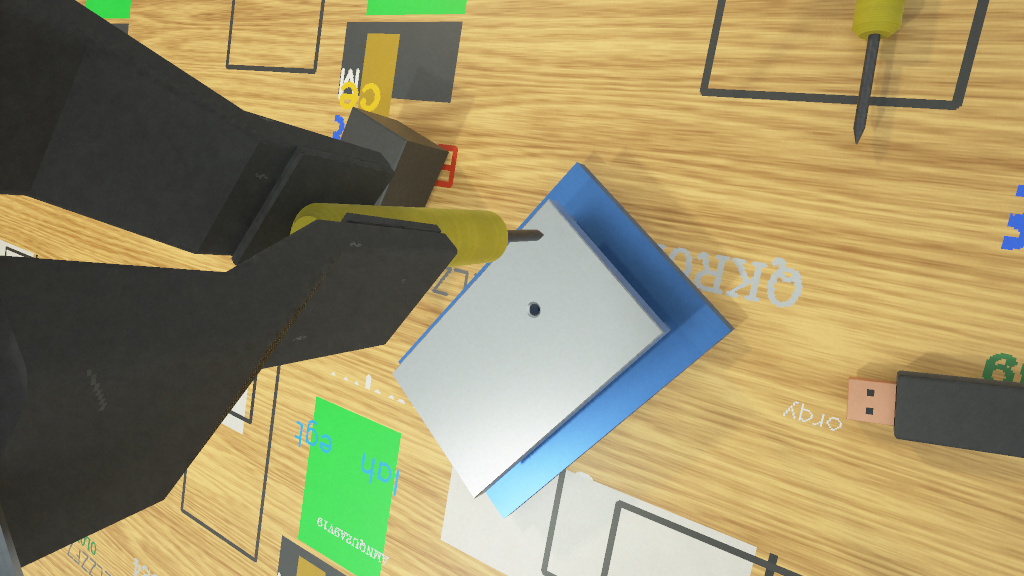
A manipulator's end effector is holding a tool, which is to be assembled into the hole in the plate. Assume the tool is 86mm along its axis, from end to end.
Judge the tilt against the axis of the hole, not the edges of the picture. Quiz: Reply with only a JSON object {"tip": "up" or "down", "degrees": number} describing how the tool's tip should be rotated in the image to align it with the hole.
{"tip": "down", "degrees": 4}

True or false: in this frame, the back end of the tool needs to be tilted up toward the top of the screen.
True

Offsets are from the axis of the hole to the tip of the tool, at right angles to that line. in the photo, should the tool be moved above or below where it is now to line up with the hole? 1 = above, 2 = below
2

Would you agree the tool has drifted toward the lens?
Yes

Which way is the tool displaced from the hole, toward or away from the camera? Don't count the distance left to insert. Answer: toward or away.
toward

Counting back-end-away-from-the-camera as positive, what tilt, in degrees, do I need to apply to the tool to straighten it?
4 degrees

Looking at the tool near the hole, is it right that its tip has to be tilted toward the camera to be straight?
Yes

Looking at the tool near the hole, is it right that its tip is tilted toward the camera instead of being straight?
No
